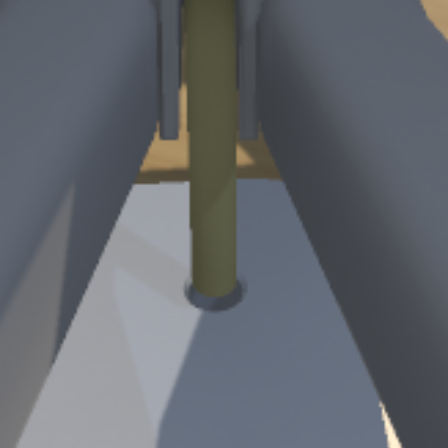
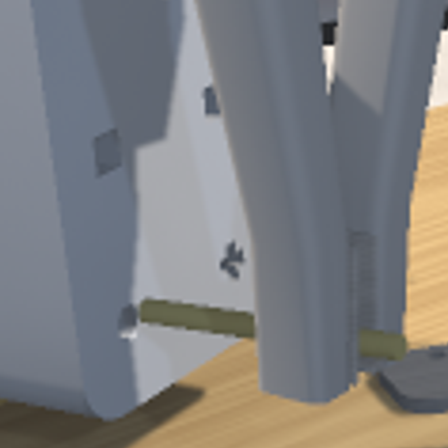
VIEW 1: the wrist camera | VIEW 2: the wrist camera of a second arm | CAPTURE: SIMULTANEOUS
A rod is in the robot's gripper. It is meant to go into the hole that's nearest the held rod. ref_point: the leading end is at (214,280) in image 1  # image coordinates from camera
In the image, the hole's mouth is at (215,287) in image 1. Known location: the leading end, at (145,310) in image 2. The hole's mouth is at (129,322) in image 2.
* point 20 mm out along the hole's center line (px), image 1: (210,135)
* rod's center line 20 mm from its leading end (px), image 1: (211,123)
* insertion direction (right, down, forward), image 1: [0.02, 0.86, 0.51]
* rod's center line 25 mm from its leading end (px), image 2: (262,327)
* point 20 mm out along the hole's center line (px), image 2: (221,337)
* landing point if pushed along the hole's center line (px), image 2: (127,307)
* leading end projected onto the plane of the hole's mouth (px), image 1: (215,308)

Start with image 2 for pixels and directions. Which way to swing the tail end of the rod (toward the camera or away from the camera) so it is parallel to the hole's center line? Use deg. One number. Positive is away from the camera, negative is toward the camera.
1

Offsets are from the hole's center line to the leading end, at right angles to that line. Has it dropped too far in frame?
No

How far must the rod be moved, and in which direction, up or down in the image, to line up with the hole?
3 mm down

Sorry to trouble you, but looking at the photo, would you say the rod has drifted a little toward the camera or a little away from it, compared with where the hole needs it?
toward

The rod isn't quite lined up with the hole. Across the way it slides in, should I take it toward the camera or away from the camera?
away

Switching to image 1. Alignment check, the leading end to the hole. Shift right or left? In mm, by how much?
0 mm

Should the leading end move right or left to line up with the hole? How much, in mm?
0 mm
